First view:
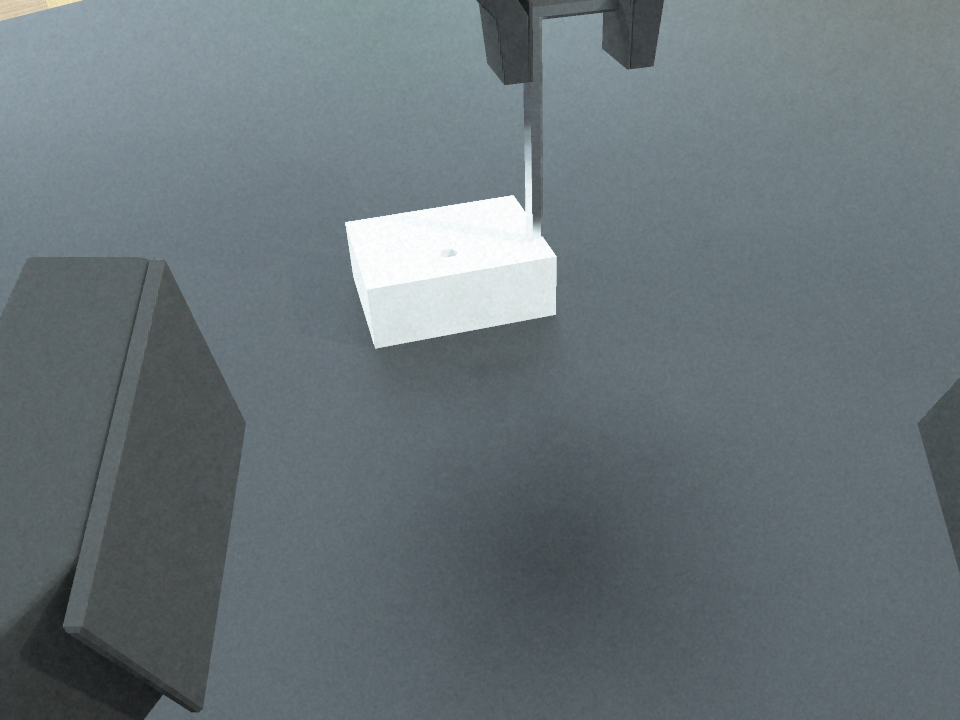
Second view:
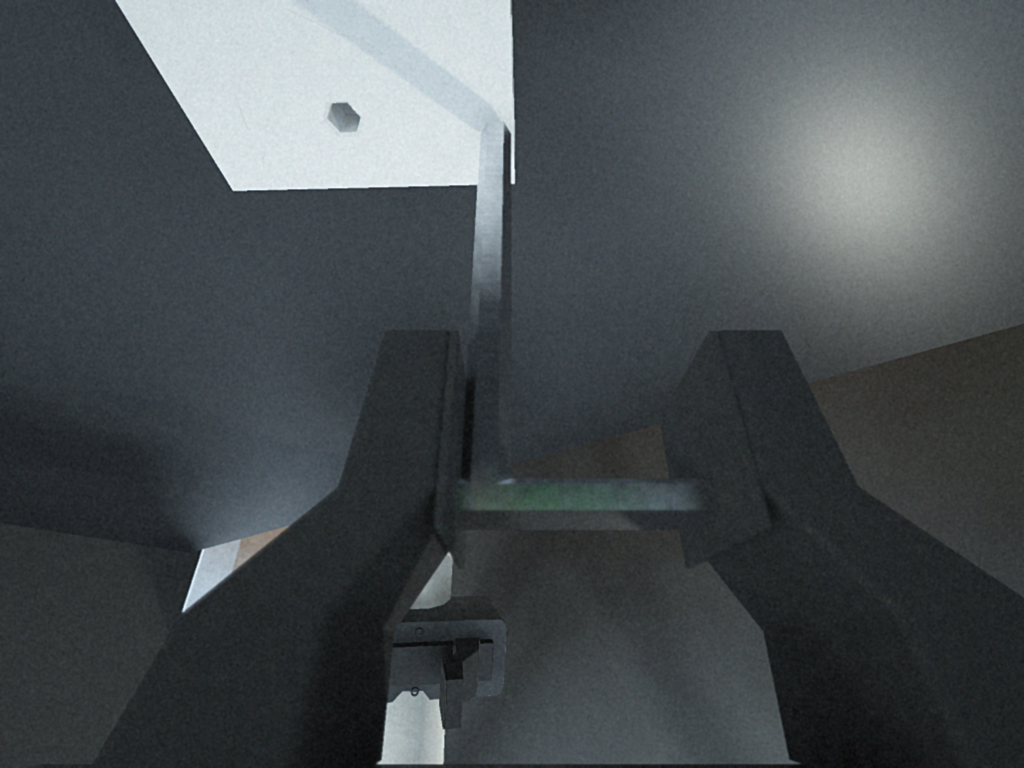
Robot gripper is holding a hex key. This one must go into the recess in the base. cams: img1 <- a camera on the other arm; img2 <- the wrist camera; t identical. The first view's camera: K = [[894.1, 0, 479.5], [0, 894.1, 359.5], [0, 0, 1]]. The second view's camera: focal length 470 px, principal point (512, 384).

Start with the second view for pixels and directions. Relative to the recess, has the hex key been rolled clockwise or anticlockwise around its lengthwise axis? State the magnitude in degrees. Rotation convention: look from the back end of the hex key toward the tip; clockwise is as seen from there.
2° clockwise
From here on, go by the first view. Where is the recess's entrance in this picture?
(448, 251)
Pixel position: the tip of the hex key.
(534, 235)
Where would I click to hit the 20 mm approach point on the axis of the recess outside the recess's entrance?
(444, 200)
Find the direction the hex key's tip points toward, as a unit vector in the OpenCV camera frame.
[0.05, 0.81, 0.58]
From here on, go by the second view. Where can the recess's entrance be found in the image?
(343, 119)
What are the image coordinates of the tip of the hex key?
(496, 133)
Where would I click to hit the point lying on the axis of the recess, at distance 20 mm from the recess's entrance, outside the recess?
(323, 181)
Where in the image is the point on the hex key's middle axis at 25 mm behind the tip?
(493, 213)
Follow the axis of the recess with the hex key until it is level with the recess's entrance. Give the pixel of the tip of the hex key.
(496, 127)
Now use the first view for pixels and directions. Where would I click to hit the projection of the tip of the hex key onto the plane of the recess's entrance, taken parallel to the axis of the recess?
(534, 240)
